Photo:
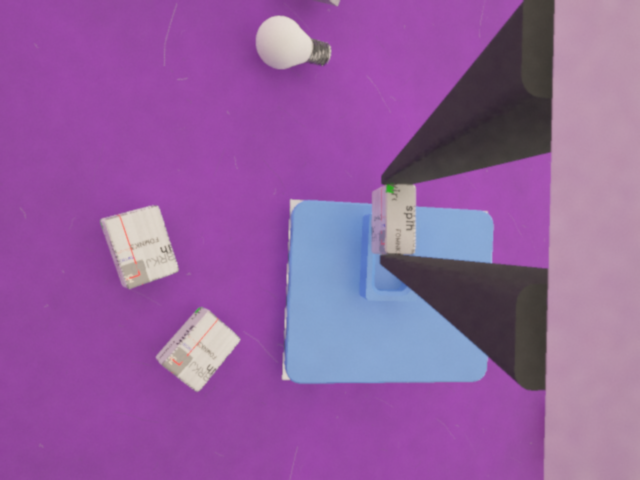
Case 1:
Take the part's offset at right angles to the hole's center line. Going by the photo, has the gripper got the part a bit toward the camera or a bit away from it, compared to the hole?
A bit toward the camera, 9.2 mm.

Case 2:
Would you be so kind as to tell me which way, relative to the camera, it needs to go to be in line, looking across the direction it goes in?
Away from the camera

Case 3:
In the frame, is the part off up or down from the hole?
up

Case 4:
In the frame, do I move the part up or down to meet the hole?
down

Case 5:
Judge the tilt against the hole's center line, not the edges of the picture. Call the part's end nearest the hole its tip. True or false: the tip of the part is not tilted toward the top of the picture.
True

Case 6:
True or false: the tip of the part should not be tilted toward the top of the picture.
False
